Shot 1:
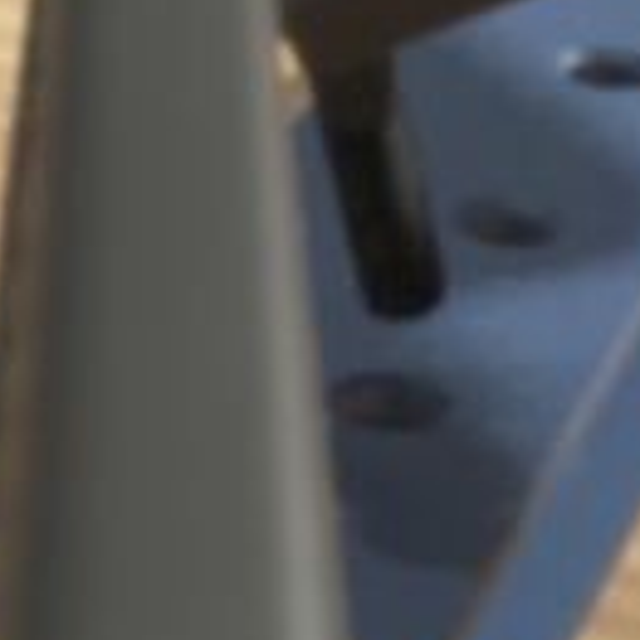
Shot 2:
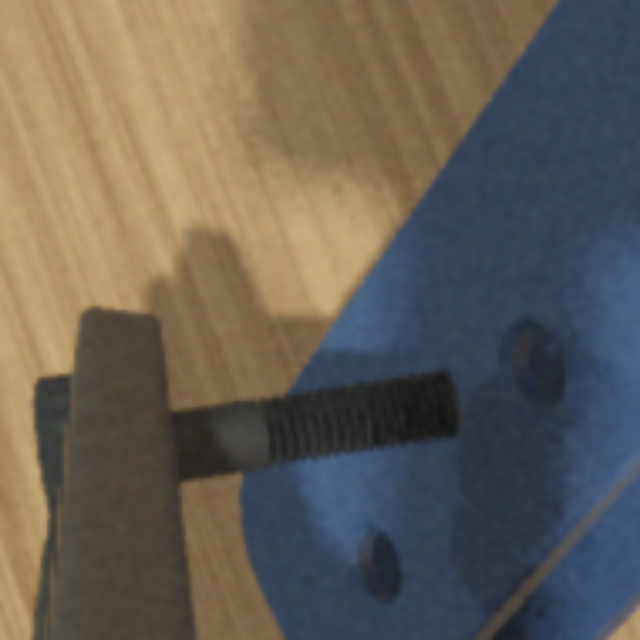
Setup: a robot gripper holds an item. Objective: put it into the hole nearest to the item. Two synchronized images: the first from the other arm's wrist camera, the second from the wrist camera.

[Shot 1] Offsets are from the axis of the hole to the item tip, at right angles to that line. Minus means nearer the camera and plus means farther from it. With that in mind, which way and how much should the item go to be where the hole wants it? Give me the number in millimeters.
+1 mm

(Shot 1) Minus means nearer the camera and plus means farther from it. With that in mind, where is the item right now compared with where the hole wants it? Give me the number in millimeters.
-1 mm

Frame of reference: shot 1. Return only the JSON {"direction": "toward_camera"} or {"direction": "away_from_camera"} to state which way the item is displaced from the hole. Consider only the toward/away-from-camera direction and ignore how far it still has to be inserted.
{"direction": "toward_camera"}

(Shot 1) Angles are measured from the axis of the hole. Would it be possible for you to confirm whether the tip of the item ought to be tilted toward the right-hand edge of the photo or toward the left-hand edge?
It ought to be tilted toward the left-hand edge.

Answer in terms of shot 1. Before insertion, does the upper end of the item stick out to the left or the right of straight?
left

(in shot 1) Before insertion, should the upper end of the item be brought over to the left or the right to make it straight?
right

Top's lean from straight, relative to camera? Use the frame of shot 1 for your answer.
14° toward the camera.
